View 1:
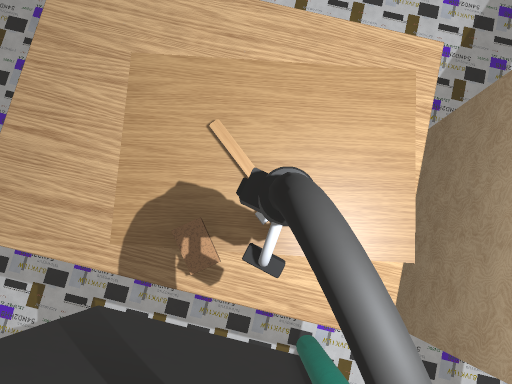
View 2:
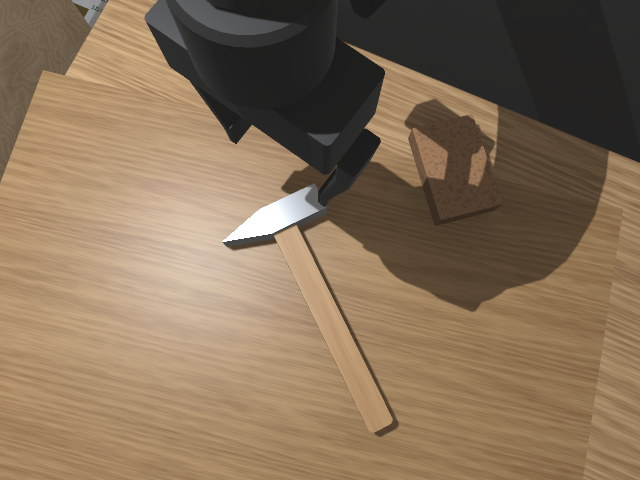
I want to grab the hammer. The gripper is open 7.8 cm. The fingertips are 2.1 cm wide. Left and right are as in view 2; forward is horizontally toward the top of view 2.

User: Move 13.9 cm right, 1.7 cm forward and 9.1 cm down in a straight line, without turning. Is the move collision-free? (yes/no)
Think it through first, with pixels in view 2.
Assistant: Path of the gripper's tip: (284, 162) to (438, 177)
Height above the table: 10.6 cm to 1.4 cm
After 14.8 cm, a finger hits the sponge at (466, 192).
Answer: no
